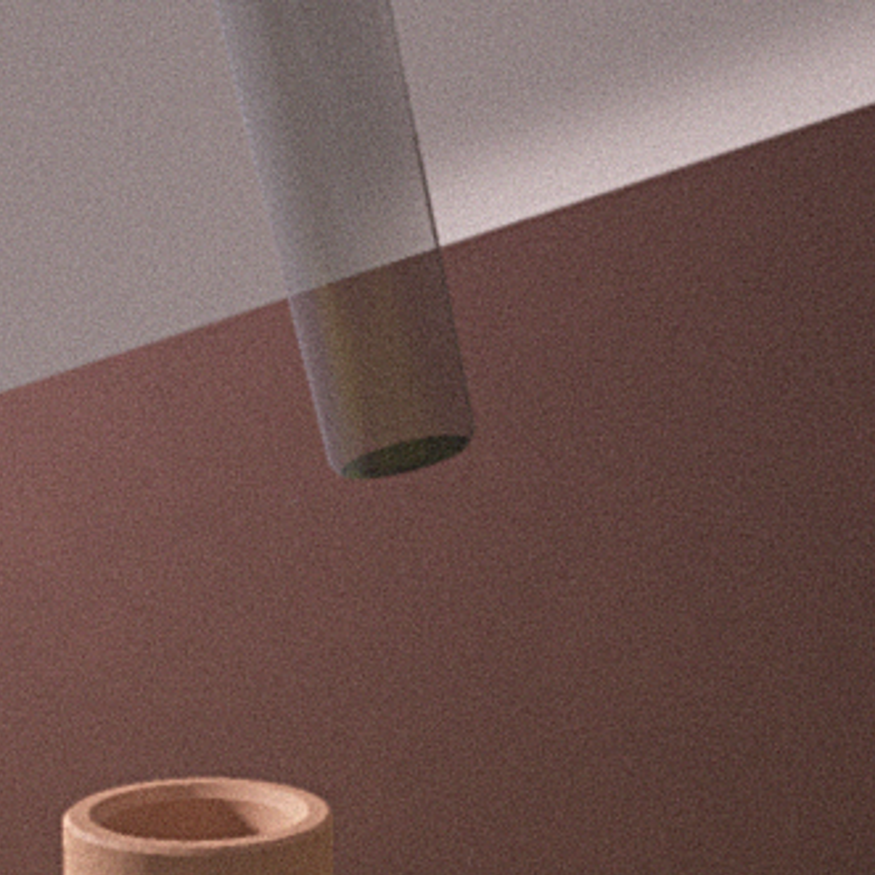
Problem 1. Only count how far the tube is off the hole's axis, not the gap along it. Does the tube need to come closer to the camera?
Yes.
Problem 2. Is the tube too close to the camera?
No.
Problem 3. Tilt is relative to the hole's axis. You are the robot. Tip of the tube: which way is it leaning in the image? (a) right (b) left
a
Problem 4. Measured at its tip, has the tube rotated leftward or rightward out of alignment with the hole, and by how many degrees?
Rightward, 14°
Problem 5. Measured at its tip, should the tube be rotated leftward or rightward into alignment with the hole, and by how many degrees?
Leftward, 14°
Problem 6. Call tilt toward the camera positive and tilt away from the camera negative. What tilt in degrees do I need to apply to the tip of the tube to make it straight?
+15°
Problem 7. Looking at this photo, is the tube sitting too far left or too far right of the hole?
It's sitting too far right.
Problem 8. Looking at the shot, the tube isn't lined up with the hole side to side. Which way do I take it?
Left
